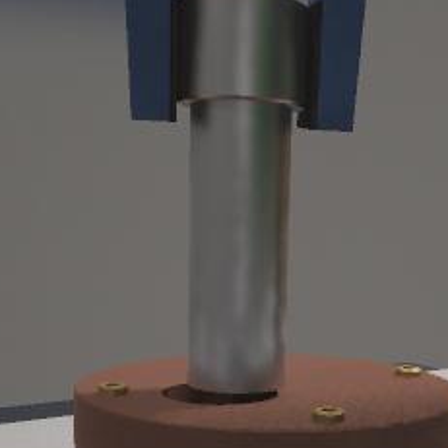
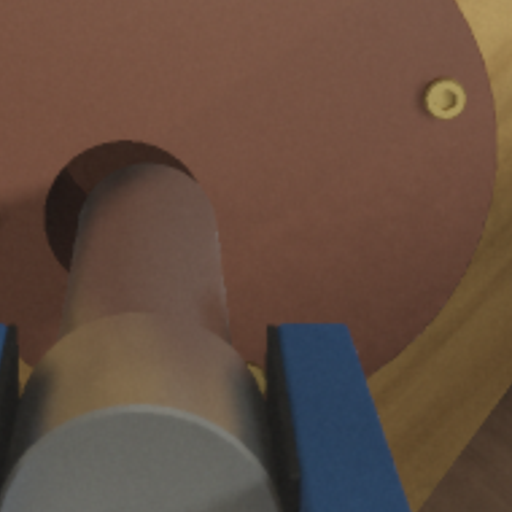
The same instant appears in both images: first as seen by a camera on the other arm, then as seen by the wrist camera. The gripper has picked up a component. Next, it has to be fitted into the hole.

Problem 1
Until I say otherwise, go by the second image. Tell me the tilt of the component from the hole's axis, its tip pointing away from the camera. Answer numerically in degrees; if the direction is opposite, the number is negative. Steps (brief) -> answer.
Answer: If it were straight, the component would be seen about 21° from end-on
It's seen about 21° from end-on
Its tail end leans 21 - 21 = 0°
Answer: 0
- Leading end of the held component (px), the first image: [236, 383]
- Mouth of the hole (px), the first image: [220, 392]
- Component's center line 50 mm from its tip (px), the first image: [240, 158]
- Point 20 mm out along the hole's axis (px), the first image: [221, 304]
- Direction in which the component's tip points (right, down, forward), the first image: [-0.03, 0.99, 0.14]
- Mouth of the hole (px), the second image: [125, 218]
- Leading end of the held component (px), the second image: [147, 229]
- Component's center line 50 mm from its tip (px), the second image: [143, 380]
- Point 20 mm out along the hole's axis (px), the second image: [121, 267]
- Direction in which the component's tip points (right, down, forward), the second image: [0.00, -0.18, 0.98]
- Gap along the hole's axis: 2.2 mm
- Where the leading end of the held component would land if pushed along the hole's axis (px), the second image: [147, 224]
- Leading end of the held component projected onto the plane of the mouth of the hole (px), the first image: [236, 393]
